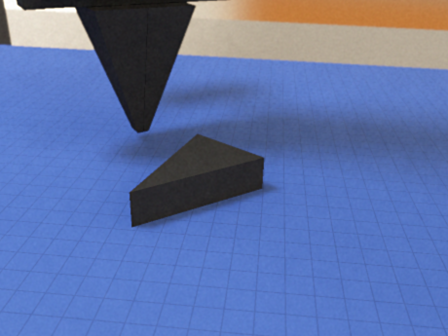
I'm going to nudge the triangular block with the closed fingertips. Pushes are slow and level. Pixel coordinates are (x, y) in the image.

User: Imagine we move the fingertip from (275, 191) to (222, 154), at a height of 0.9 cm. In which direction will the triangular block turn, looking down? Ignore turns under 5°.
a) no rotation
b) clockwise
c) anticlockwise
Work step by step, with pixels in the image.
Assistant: In the image, it goes mostly left.
The center of mass is at (200, 174).
The push's line passes above the center of mass.
Pushing left, above the center of mass, turns it counterclockwise.
Answer: c
